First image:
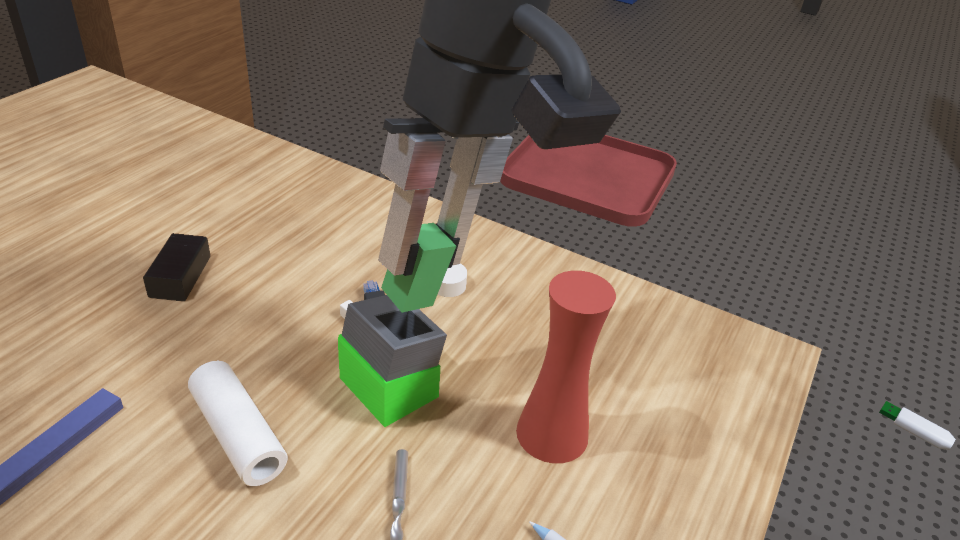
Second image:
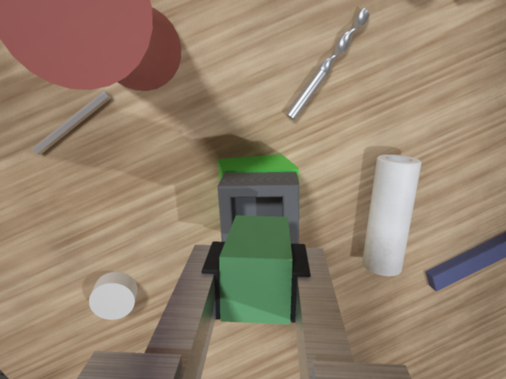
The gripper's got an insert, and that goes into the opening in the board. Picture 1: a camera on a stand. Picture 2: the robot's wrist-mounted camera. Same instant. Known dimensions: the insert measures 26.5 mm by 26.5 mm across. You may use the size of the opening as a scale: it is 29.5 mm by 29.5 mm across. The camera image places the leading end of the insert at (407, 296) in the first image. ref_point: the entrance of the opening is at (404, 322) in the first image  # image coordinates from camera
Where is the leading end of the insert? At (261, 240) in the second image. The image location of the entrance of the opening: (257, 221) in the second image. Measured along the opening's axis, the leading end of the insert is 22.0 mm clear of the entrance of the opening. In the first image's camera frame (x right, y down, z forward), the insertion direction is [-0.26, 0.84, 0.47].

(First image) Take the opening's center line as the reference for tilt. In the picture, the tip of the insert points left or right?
left
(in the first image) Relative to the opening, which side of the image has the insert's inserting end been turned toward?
Left
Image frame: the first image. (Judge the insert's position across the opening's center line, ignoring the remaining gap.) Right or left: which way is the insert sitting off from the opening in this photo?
left
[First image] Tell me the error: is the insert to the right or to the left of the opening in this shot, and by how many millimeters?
To the left, 2.8 millimeters
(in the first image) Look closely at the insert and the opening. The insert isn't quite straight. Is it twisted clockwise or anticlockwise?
clockwise
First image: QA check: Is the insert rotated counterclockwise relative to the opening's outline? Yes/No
No
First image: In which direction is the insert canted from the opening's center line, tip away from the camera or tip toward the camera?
Away
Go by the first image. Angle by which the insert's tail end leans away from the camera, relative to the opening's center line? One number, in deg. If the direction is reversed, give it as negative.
-4
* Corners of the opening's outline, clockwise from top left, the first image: (375, 315), (408, 307), (433, 330), (400, 339)
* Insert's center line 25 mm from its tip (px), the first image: (417, 268)
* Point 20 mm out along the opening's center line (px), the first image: (410, 299)
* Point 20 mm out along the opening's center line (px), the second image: (255, 237)
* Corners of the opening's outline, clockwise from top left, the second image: (230, 197), (282, 197), (283, 244), (233, 244)
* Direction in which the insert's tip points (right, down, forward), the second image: [0.06, -0.22, 0.97]
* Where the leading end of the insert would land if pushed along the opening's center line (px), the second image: (262, 222)
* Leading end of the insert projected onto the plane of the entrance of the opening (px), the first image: (400, 323)
